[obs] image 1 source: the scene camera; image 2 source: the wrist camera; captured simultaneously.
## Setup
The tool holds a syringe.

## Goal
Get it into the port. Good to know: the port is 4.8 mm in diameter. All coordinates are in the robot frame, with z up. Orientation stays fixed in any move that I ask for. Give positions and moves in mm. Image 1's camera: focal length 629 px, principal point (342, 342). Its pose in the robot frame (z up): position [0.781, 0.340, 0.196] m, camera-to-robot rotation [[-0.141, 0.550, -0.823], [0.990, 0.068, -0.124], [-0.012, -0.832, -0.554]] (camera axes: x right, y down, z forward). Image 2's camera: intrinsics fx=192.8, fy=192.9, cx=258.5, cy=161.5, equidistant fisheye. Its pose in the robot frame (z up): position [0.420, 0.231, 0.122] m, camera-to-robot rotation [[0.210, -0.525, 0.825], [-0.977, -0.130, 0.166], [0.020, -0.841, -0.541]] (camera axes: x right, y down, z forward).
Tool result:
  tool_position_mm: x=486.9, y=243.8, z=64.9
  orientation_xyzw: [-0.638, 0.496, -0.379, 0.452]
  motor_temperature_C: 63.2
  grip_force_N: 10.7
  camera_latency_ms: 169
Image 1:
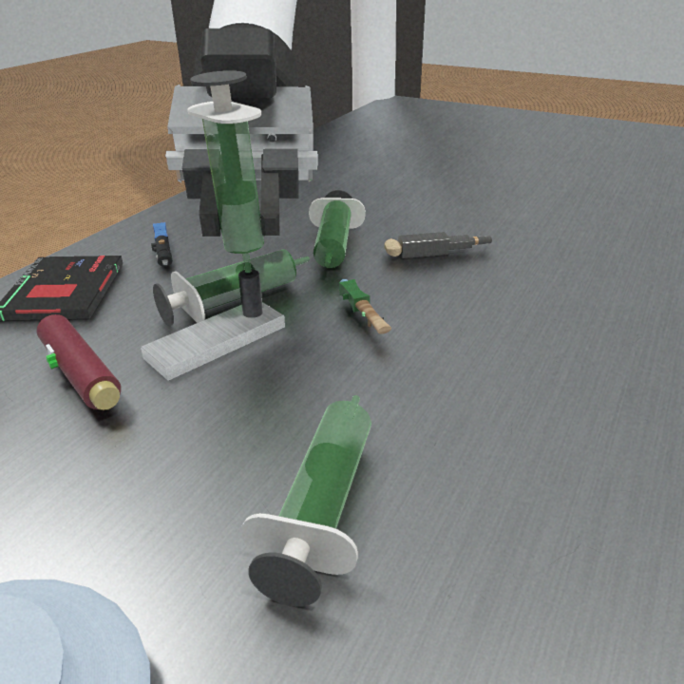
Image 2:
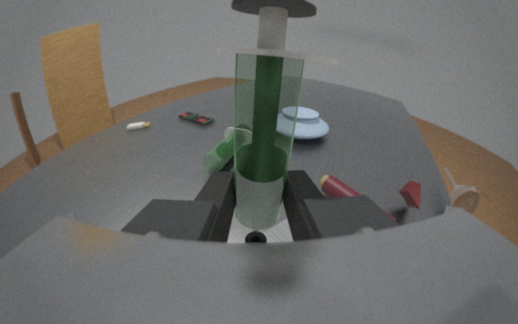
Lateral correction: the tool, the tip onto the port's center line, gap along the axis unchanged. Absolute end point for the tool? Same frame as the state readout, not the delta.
x=483.8, y=243.0, z=64.9
